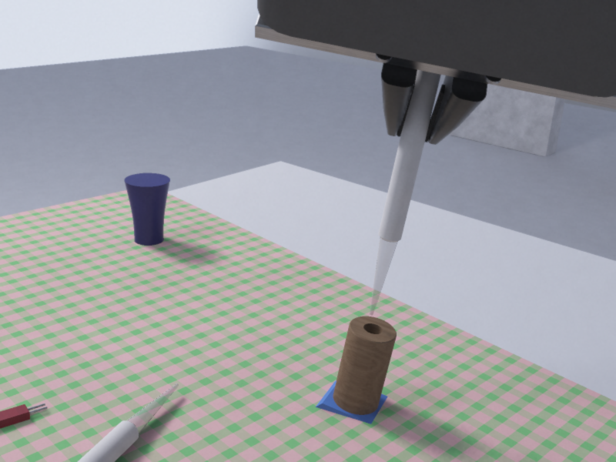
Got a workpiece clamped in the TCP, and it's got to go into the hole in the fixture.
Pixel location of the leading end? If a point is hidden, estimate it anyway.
[371, 314]
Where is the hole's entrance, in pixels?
[373, 328]
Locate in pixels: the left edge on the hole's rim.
[363, 326]
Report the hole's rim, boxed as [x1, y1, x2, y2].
[363, 323, 382, 334]
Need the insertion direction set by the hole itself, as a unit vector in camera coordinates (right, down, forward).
[-0.17, 0.90, 0.41]
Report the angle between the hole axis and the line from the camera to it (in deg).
59°
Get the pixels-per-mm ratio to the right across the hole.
2.5
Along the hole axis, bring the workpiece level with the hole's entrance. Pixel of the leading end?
[368, 324]
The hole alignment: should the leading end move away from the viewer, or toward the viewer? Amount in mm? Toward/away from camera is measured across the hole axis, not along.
Toward, 2.3 mm
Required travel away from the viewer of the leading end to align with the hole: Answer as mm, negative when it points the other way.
-2.3
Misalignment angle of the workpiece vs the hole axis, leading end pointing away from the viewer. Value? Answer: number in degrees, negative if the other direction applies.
-3
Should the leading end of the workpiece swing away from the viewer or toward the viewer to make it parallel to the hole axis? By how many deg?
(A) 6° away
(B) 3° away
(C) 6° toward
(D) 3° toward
B
